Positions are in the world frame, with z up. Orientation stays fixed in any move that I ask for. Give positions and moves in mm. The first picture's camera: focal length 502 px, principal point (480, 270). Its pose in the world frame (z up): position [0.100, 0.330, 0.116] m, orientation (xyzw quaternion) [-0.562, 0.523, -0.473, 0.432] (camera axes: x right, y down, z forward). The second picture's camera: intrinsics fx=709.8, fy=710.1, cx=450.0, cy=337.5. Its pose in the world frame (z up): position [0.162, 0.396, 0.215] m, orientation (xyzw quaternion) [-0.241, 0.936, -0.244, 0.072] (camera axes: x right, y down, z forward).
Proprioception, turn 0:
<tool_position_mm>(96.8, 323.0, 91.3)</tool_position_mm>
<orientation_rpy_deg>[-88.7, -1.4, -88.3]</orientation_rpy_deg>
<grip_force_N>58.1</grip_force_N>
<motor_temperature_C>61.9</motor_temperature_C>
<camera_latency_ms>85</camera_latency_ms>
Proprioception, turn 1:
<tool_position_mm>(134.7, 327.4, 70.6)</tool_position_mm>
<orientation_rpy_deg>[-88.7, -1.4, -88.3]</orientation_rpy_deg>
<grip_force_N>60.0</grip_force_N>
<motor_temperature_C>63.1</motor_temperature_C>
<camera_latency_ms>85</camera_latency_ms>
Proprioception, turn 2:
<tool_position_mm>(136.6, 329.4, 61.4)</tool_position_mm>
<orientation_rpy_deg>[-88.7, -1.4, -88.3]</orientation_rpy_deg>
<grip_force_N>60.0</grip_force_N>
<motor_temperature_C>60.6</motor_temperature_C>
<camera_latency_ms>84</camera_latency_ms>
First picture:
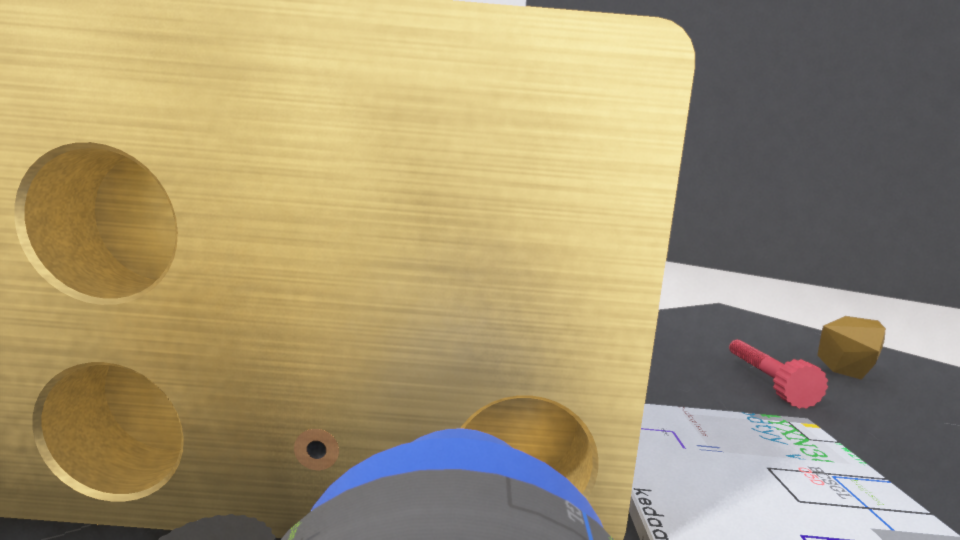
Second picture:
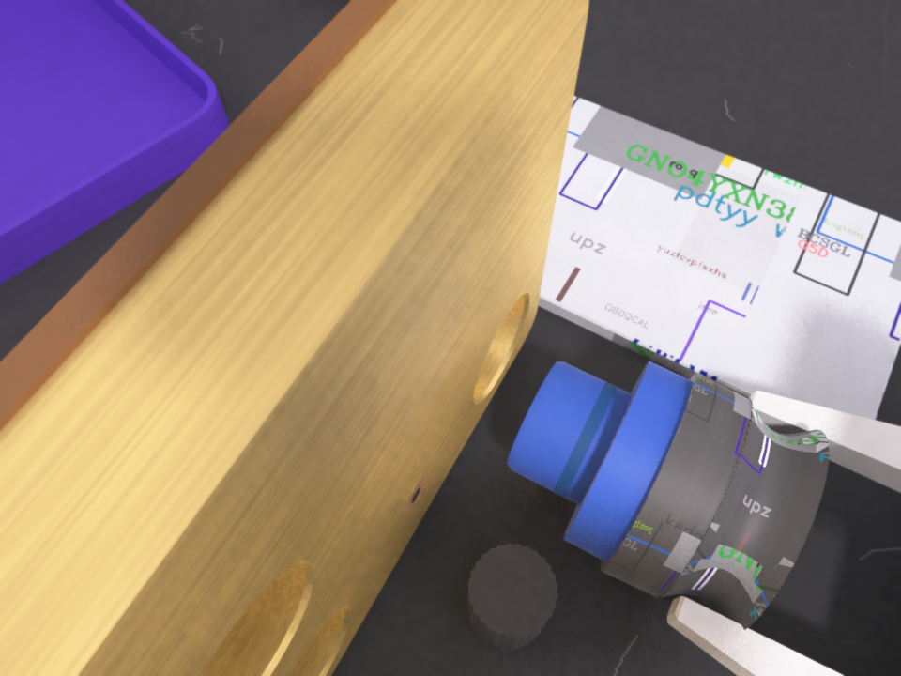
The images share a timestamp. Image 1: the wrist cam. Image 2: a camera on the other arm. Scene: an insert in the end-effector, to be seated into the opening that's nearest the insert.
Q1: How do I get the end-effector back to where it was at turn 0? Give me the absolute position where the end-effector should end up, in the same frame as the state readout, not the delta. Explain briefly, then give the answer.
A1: Now at (136.6, 329.4, 61.4)
Move by (-39.8, -6.4, 29.9)
x: 136.6 - 39.8 = 96.8
y: 329.4 - 6.4 = 323.0
z: 61.4 + 29.9 = 91.3
Answer: (96.8, 323.0, 91.3)
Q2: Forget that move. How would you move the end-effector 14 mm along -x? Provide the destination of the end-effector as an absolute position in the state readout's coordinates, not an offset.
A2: (122.6, 329.4, 61.4)
